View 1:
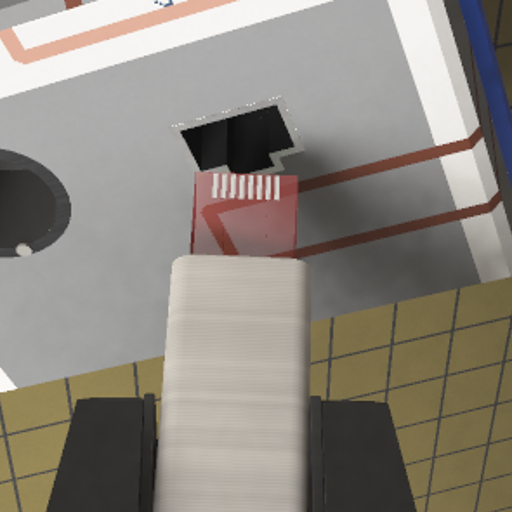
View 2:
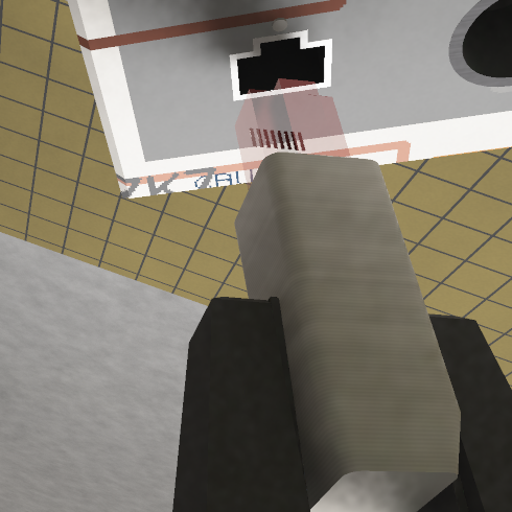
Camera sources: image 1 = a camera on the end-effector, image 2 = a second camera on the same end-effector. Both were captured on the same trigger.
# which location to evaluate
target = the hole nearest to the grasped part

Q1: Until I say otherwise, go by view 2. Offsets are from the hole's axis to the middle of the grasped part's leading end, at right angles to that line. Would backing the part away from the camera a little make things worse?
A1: No
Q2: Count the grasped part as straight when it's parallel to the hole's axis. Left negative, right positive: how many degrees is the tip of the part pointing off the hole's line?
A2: -3°
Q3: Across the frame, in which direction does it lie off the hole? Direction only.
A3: left
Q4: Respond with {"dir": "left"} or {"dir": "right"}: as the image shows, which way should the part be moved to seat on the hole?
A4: {"dir": "right"}
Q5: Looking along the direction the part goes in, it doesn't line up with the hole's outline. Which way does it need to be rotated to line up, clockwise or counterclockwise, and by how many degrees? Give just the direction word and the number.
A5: counterclockwise 21
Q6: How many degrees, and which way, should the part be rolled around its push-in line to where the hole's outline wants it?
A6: 21° counterclockwise.
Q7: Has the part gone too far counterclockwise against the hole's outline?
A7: No
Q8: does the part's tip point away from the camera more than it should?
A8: yes
